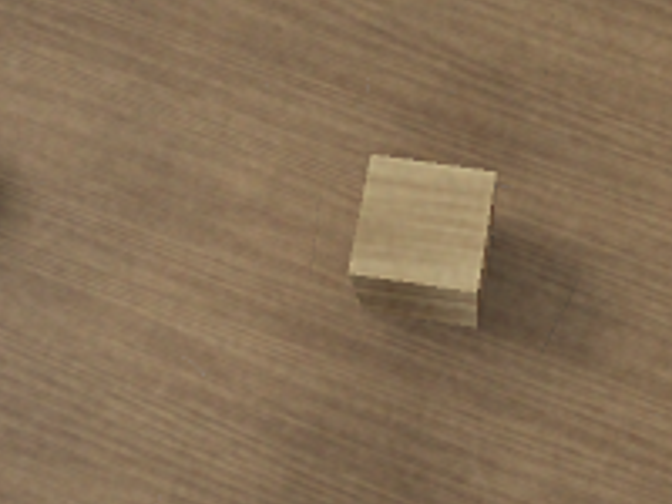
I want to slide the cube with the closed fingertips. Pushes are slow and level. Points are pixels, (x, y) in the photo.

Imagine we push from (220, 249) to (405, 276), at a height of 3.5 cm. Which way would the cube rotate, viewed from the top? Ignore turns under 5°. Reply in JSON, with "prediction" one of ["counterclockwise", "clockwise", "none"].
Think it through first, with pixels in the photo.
In the photo, it goes mostly right.
The center of mass is at (426, 245). Projected to the push's height, it's at (424, 227).
The push's line passes below the center of mass.
Pushing right, below the center of mass, turns it counterclockwise.
Answer: {"prediction": "counterclockwise"}
